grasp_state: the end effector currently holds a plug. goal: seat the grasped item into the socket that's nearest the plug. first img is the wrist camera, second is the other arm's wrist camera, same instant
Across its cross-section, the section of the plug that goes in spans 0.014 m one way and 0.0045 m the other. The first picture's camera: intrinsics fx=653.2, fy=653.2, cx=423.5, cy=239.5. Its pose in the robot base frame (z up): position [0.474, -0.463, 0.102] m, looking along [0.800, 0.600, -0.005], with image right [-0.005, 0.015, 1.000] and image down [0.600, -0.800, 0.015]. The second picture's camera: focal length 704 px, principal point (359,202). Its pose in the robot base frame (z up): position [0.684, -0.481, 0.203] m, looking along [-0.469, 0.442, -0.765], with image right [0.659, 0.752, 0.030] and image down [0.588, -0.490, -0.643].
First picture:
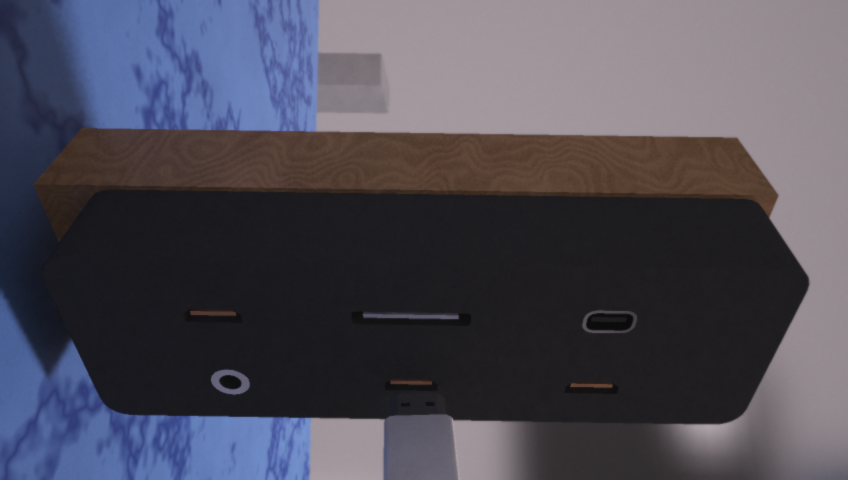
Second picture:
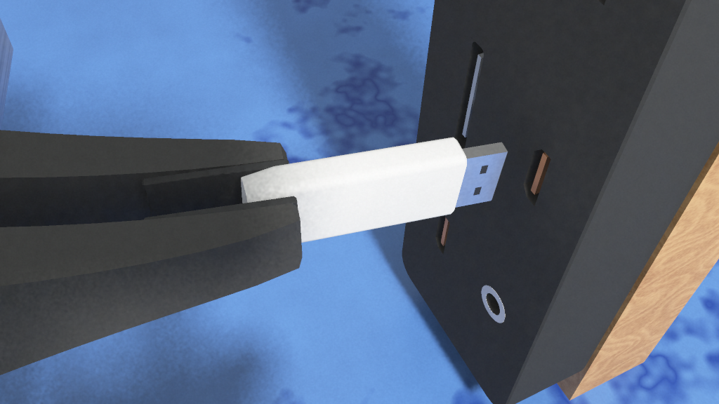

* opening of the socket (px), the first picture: (411,385)
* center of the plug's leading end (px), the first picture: (417,399)
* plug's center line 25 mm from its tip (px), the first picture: (421,477)
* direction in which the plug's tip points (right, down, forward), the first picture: [-0.04, -0.49, 0.87]
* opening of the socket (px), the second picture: (535,175)
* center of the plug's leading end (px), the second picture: (495,168)
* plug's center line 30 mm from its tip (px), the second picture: (351,194)
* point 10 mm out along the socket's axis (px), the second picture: (494,191)
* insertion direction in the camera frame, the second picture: [0.89, -0.33, 0.31]
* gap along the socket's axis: 8 mm
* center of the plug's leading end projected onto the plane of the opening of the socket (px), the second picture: (526,157)
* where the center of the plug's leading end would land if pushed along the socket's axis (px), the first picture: (417,376)

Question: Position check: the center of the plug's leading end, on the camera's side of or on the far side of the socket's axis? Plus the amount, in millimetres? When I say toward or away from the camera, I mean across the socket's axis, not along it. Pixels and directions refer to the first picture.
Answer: camera's side, 4 mm

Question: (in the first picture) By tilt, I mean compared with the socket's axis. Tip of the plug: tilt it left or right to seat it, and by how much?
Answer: Right by 3°

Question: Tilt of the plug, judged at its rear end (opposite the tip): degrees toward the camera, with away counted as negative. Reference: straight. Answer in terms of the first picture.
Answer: 10°

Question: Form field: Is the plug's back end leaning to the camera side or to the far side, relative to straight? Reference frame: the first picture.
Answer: The back end leans 10° to the camera side.
